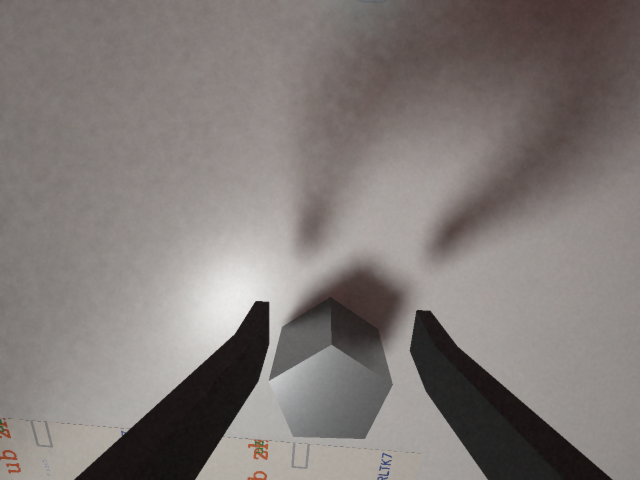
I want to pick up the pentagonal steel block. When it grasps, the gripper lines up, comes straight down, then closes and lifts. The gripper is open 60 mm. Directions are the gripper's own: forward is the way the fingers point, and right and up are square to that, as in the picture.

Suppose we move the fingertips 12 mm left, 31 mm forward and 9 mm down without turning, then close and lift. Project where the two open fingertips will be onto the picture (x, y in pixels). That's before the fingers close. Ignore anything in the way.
[258, 303] and [372, 309]

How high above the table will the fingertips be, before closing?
10 mm

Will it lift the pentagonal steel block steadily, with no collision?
No.

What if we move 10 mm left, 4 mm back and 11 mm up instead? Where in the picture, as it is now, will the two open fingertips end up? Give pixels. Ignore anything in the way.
[242, 303] and [393, 312]

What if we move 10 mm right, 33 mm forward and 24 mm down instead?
[297, 329] and [408, 335]

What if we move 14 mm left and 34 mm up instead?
[234, 243] and [390, 252]

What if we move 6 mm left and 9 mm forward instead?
[260, 309] and [394, 317]

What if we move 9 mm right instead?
[291, 324] and [434, 332]

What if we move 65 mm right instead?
[424, 331] and [568, 340]

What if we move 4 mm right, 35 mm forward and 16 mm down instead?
[289, 312] and [399, 318]
